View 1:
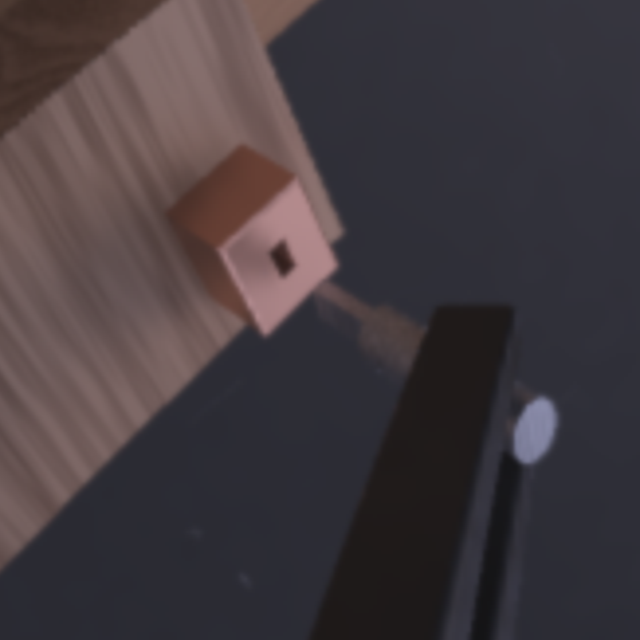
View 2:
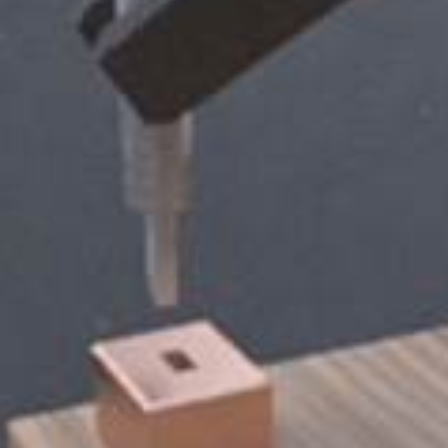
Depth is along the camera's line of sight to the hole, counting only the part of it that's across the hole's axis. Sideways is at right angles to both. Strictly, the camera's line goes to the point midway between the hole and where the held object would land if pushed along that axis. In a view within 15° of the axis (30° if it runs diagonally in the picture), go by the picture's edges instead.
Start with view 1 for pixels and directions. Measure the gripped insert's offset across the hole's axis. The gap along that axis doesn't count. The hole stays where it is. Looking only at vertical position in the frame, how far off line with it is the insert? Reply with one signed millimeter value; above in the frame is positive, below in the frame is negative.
-1.3 mm
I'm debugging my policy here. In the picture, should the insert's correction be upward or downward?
Upward
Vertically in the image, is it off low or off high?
Low
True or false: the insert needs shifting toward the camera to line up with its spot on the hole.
True
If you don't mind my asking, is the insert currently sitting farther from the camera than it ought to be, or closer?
farther
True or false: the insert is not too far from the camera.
False
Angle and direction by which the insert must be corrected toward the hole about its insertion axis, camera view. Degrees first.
10° counterclockwise
